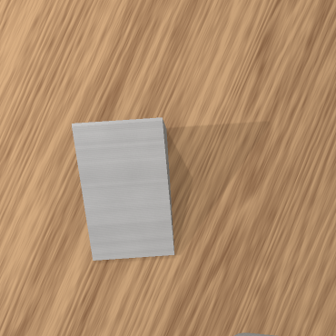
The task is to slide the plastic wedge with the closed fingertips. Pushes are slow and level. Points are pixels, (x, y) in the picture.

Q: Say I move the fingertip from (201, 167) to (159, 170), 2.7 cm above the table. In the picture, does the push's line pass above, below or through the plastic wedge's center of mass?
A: Through it

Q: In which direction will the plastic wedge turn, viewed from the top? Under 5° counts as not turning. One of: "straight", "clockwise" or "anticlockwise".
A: straight
